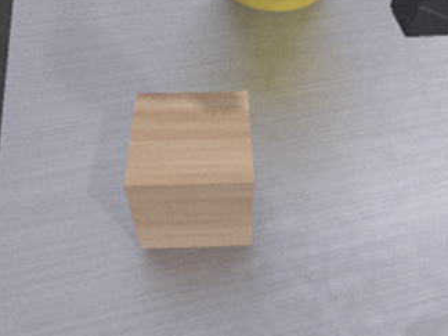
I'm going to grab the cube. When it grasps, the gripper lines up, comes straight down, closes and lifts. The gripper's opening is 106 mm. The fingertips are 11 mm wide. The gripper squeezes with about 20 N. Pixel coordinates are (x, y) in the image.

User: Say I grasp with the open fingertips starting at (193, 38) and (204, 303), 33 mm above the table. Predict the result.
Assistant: It's held firmly, and lifts cleanly.
